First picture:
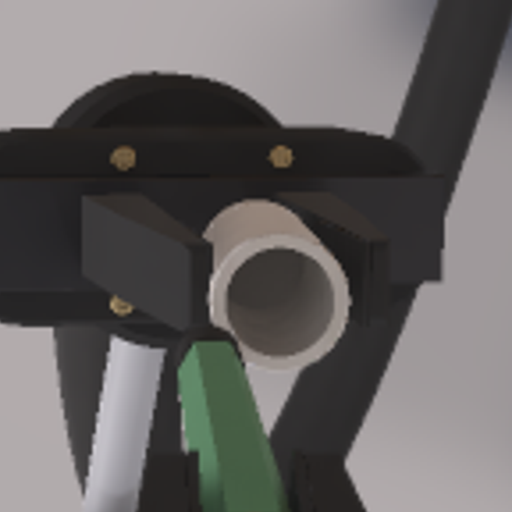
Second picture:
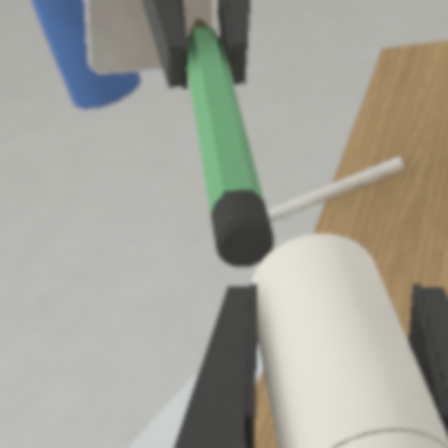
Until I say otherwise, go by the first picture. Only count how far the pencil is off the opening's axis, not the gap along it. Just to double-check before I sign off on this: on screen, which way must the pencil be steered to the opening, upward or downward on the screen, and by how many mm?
Upward, 7.8 mm
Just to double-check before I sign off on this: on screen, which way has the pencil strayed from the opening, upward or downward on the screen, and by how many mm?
Downward, 7.8 mm
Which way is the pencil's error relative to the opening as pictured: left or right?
Left
